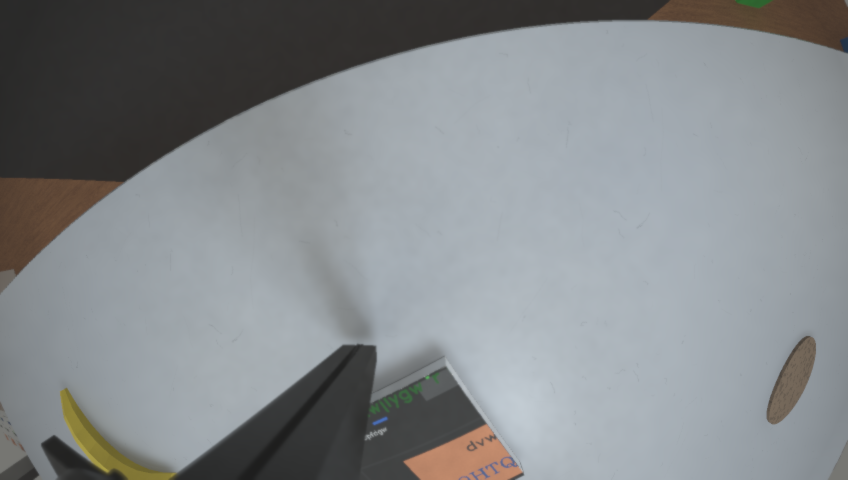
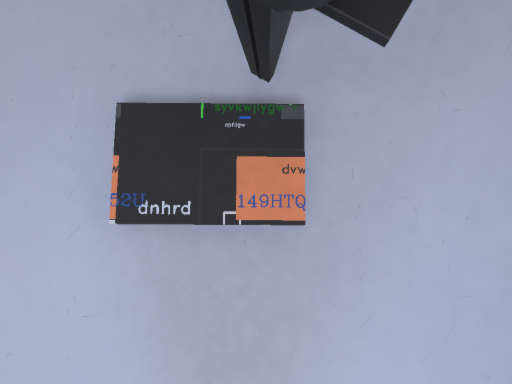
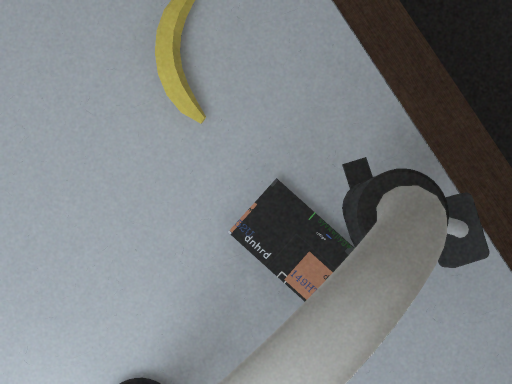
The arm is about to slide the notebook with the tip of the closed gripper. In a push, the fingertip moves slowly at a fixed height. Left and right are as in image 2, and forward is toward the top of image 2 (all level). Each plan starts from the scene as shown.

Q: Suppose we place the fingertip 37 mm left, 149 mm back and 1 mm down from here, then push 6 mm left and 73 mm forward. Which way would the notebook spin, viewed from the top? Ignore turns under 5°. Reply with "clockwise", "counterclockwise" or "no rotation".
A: clockwise

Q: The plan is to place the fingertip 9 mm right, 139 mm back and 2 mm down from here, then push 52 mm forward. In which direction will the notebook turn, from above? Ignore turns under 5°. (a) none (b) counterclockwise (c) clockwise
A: b

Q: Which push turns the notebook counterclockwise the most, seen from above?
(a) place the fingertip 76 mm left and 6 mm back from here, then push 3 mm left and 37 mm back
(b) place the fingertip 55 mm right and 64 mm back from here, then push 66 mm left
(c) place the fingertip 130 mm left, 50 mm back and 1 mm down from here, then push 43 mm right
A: (a)

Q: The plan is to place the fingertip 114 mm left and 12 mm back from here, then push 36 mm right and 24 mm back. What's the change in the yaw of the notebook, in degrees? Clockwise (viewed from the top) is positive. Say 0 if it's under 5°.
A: 0

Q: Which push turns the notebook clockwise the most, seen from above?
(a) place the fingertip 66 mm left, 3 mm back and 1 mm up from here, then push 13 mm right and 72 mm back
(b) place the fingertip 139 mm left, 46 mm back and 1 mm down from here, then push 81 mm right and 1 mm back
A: (b)

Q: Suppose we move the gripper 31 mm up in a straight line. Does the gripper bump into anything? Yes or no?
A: No

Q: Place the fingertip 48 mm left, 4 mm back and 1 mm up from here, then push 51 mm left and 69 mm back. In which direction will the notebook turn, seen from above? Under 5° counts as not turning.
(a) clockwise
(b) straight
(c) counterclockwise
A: c

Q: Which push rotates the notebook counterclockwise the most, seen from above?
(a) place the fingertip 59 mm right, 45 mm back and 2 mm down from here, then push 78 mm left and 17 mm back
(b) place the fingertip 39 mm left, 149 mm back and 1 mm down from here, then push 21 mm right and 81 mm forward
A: (b)

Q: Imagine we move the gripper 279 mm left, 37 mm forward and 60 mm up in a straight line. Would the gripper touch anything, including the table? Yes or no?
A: No

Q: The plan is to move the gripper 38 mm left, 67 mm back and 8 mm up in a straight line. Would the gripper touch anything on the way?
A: Yes.

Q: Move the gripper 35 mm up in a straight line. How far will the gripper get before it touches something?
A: All the way
